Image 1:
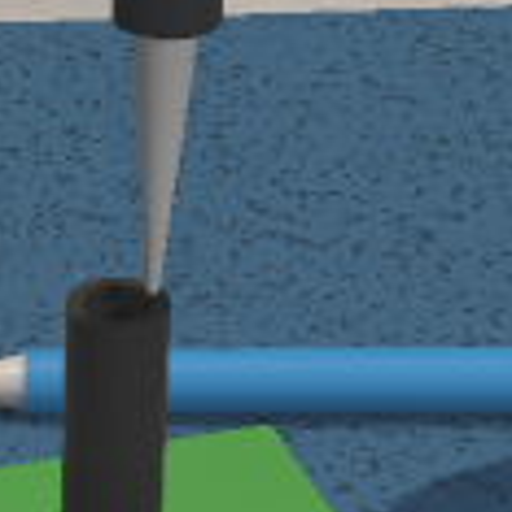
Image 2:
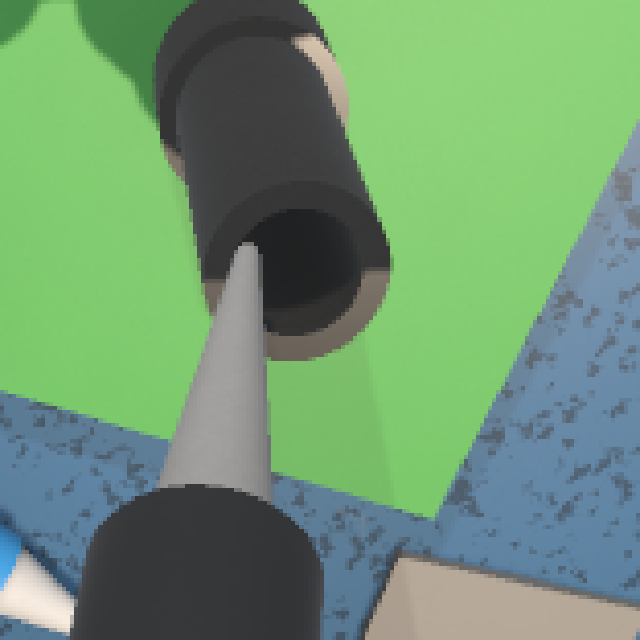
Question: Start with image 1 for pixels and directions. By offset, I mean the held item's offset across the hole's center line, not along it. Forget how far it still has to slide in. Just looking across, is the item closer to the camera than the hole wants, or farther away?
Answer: farther away

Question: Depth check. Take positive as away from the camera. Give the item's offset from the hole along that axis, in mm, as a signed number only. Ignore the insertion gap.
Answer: +1

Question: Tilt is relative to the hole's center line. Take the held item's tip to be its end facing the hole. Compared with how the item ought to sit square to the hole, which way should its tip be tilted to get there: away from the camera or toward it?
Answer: Away from the camera

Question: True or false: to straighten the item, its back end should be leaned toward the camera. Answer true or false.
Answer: true

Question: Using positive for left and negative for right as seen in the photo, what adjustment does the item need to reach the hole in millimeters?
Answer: +6 mm

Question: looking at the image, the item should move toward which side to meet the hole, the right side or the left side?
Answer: the left side
